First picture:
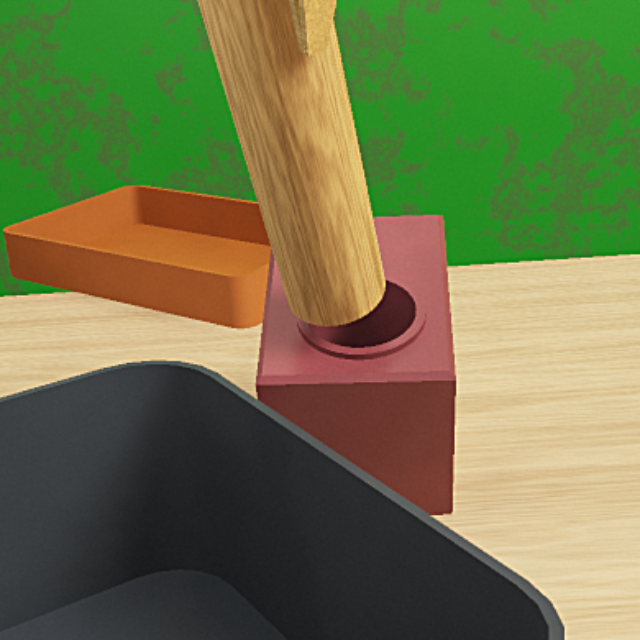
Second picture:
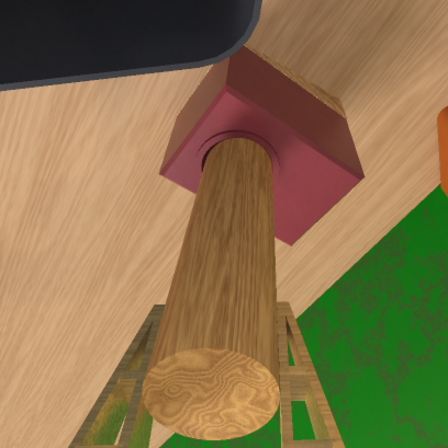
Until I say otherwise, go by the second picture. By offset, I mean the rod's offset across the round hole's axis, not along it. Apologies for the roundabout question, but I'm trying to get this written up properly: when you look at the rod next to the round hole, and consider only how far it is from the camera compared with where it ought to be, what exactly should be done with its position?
Move it farther from the camera
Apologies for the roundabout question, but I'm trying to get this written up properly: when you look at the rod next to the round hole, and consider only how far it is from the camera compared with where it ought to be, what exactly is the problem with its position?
It's too close to the camera
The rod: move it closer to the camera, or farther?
Farther
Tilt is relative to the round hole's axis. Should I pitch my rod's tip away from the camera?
No.
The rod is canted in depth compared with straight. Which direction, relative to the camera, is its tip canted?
Away from the camera
